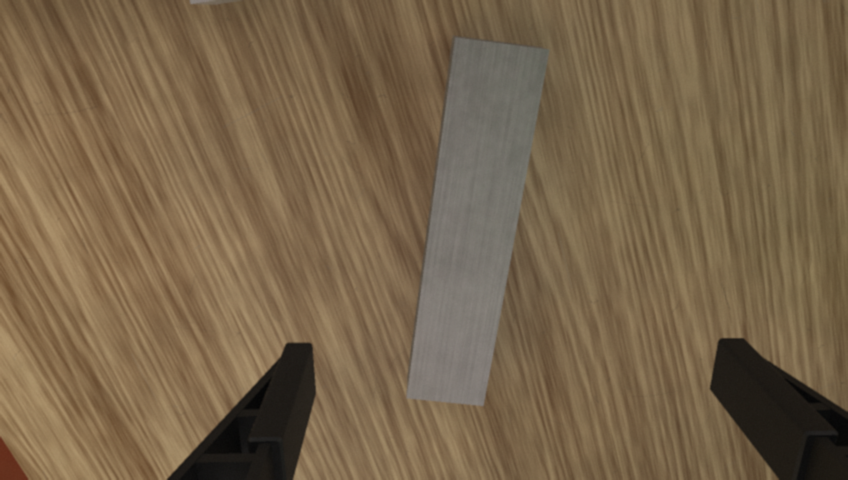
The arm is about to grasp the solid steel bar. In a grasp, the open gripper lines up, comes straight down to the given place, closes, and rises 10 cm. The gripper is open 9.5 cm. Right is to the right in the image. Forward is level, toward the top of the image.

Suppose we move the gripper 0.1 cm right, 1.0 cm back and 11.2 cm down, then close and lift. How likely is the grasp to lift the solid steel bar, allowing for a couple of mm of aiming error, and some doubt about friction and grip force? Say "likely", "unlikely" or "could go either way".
likely

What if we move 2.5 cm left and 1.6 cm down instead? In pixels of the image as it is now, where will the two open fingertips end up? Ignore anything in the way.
(230, 336) and (593, 332)
